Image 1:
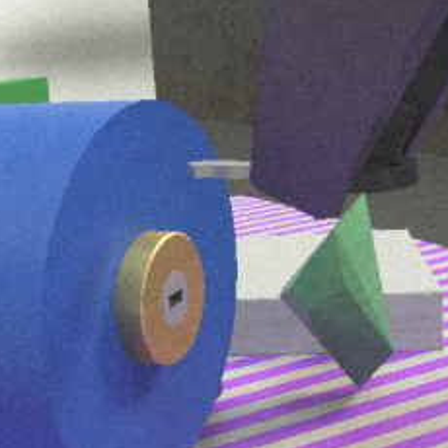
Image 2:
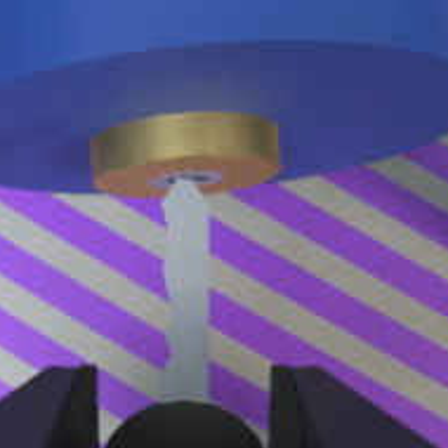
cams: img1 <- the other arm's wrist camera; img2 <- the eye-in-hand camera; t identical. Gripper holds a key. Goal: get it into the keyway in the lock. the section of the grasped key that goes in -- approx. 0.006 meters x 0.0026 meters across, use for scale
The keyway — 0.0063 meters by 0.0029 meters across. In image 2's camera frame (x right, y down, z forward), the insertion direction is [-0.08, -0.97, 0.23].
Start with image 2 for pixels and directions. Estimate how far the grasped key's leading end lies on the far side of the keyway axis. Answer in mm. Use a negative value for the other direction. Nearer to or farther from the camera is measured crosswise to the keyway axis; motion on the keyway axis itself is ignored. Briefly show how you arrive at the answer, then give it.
Image 2: tip at (183, 181), keyway at (187, 179)
Image 1: tip at (189, 168), keyway at (175, 298)
Let g be the gap along the axis, d the offset away from image 2's camera, and s the offset to the right in image 2
s ≈ -0.5 mm
In image 2 it looks 0.2 mm out along the axis: 0.98 g + 0.2 d = 0.2
In image 1 it looks -27.3 mm across the axis (down is positive): 0.94 d - 0.35 s = -27.3
Solving: g = 6.2 mm, d = -29.2 mm
Answer: -29.2
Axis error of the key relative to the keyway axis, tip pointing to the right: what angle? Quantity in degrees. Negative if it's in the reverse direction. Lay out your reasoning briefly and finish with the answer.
Tip at (183, 181)
30 mm back along its center line: (183, 424)
If it were straight, that would be at (204, 423)
The difference has a component of 20.6 px to the left
At about 8.29 px/mm, that's 20.6 / 8.29 = 2.5 mm
Its rear end leans asin(2.5 / 30) = 5° that way, so its tip points to the right
Answer: 5
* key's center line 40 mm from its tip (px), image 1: (372, 173)
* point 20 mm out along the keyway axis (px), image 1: (259, 306)
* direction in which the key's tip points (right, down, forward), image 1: [-0.83, -0.06, 0.56]
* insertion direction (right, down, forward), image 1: [-0.87, -0.04, 0.49]
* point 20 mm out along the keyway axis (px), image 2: (198, 308)
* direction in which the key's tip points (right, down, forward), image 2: [0.00, -0.97, 0.23]
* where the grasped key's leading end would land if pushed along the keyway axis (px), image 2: (179, 133)
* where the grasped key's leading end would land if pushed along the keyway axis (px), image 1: (162, 168)
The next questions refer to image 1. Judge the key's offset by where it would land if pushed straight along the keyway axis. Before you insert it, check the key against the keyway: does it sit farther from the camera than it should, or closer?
Closer
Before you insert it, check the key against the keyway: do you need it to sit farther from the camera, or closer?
Farther
